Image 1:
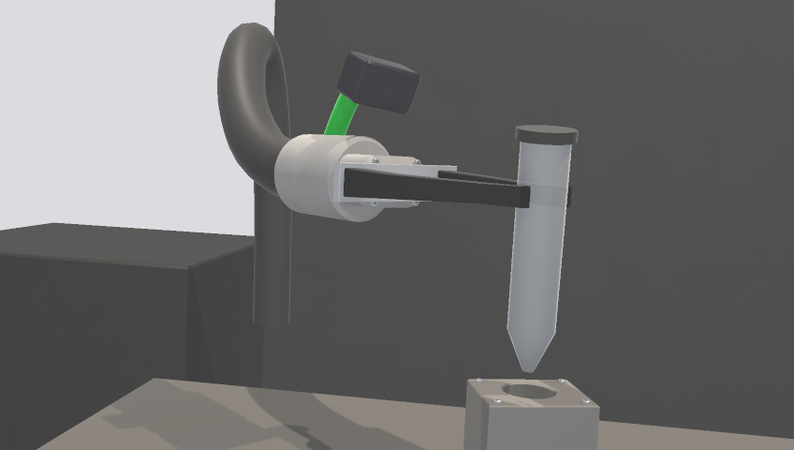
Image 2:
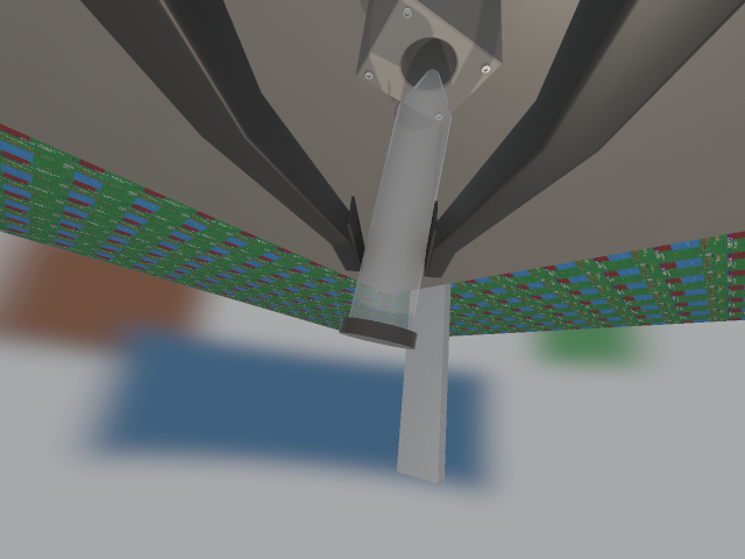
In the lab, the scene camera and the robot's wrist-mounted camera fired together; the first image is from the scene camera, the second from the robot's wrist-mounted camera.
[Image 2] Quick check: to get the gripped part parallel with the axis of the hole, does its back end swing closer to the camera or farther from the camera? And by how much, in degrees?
5.8° closer
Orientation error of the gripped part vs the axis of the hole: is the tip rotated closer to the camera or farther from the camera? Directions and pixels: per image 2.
closer
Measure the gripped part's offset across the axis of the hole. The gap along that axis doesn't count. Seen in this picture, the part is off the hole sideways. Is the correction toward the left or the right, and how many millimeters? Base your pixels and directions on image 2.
Toward the left, 2.4 mm
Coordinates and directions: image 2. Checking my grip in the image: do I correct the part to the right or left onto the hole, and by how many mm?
Left, 2.4 mm
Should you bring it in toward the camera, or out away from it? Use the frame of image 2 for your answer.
Out away from it
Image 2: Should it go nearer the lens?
No
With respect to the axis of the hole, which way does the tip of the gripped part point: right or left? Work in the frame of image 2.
right
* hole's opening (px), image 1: (529, 390)
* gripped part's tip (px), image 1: (527, 370)
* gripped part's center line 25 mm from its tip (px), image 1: (531, 326)
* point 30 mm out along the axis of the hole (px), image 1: (532, 335)
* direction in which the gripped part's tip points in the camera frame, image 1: [-0.03, 0.97, 0.24]
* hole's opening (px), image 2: (428, 67)
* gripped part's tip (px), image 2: (432, 75)
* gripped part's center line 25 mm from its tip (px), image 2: (423, 118)
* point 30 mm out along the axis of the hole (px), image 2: (425, 112)
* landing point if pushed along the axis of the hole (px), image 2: (433, 60)
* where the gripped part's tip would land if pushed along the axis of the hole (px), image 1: (526, 387)
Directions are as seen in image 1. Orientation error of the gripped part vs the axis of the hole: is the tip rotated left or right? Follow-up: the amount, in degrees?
0.7° left
